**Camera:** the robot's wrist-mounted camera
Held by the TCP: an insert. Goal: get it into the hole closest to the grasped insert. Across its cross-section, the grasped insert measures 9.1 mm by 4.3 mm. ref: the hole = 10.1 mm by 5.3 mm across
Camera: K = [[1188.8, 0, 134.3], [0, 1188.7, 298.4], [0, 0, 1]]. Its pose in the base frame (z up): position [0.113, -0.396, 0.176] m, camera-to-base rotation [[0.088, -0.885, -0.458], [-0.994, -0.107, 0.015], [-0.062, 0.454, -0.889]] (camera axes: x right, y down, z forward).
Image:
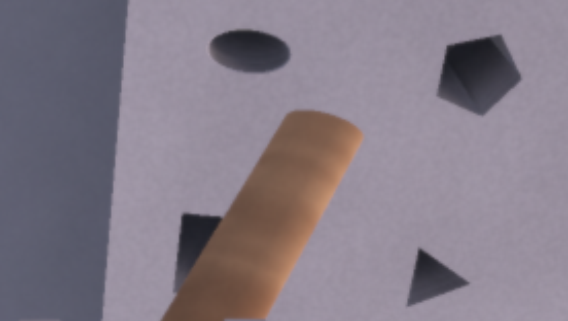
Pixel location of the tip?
x=325, y=124
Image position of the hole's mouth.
x=248, y=51
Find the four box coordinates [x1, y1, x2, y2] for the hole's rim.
[208, 30, 289, 72]
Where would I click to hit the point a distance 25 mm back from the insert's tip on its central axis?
x=233, y=283
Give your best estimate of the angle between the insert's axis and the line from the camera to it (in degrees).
45°
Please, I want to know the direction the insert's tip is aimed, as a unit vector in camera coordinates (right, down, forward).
[0.45, -0.70, 0.55]
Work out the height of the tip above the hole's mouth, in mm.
20.0 mm
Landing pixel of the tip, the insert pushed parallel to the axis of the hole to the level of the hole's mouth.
x=312, y=72
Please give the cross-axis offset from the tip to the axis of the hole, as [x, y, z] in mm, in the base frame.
[1.7, 8.2, 0.0]
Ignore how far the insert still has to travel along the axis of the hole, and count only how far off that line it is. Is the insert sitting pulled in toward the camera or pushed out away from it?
Pushed out away from the camera, 4.1 mm.
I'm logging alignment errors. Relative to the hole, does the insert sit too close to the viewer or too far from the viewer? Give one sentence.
It sits too far from the viewer.
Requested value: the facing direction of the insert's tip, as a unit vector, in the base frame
[0.41, -0.36, -0.84]
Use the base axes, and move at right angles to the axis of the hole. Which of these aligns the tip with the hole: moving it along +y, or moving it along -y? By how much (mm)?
+y, 8.2 mm
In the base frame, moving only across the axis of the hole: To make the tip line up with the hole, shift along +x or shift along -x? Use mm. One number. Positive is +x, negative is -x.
1.7
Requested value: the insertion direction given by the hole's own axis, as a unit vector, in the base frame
[0.00, 0.00, -1.00]
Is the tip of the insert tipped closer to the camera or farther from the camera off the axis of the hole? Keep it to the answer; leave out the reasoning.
closer
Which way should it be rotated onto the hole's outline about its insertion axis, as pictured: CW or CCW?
CW
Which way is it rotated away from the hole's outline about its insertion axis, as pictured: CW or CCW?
CCW
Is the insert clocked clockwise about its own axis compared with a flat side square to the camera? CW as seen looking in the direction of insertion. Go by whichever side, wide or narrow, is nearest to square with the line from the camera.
no
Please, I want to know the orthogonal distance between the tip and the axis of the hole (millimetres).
8.4 mm
